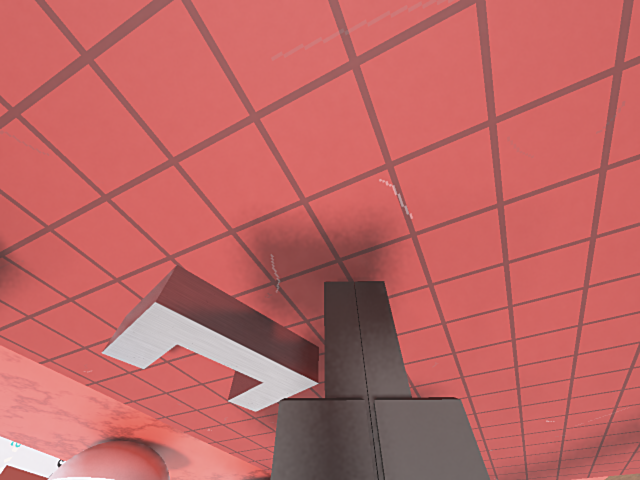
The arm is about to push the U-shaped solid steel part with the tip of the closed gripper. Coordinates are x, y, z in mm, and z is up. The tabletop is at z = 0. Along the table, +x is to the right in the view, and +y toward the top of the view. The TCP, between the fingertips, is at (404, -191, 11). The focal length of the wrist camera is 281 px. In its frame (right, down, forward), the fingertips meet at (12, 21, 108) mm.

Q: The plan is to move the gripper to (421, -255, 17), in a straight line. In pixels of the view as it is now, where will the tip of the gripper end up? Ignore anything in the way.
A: (379, 388)

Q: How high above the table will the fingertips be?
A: 17 mm

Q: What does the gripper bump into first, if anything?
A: Nothing
